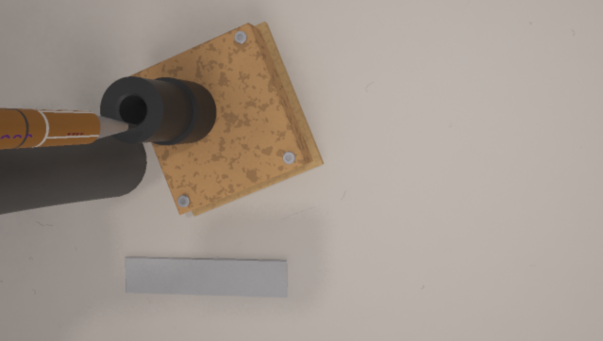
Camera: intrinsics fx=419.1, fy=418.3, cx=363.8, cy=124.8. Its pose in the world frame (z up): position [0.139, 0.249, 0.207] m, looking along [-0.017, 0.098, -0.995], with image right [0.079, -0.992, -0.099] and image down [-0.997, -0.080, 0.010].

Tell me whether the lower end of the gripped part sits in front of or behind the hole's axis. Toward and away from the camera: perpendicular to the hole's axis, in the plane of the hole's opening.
In front
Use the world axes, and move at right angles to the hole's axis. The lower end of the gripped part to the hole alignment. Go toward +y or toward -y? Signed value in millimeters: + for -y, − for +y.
-7.8
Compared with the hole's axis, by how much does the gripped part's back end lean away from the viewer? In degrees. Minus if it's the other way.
+5
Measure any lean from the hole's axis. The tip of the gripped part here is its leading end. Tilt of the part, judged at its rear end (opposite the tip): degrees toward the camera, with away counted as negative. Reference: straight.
-5°
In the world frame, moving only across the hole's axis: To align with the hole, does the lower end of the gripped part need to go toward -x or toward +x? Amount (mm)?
5.4 mm +x
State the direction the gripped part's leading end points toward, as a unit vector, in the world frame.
[0.01, -0.09, -1.00]
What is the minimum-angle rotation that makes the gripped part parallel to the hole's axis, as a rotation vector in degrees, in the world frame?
[5, 0, 0]
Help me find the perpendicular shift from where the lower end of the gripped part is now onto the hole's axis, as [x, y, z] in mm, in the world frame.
[5.4, 7.8, 0.0]
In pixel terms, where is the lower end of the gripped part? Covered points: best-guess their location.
(135, 126)
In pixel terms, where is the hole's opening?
(131, 109)
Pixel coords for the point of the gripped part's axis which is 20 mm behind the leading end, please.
(87, 127)
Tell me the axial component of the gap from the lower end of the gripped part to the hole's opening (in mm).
8.5
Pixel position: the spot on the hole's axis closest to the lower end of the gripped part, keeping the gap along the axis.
(115, 109)
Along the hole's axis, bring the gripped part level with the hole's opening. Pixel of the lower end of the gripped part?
(150, 126)
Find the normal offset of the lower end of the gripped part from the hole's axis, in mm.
9.5
